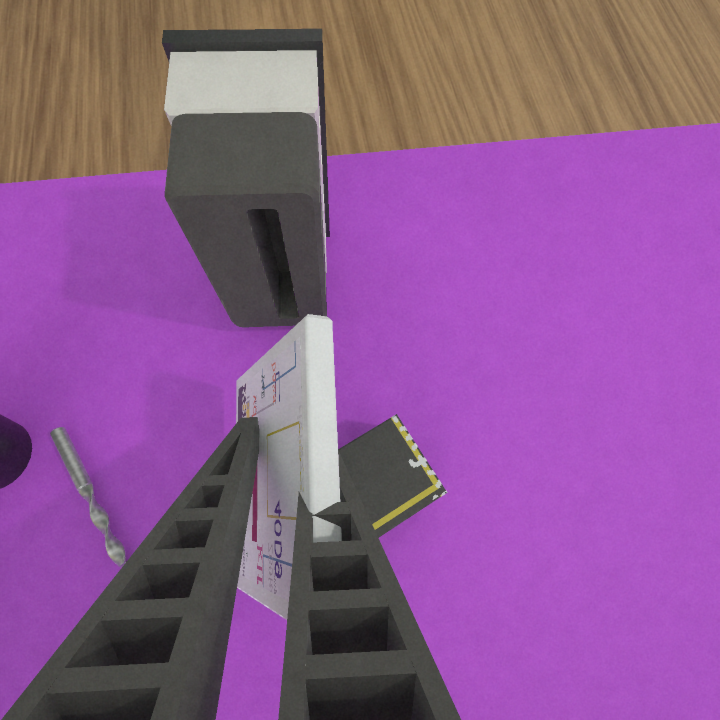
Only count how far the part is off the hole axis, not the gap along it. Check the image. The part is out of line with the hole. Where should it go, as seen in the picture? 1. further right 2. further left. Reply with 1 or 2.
1
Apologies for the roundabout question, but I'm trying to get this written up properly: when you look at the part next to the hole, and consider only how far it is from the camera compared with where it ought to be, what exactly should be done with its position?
Move it farther from the camera
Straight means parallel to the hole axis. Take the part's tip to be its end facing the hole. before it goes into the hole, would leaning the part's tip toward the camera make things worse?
yes
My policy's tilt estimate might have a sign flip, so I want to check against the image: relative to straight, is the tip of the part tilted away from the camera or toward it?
The tip is tilted toward the camera.
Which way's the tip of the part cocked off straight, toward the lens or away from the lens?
Toward
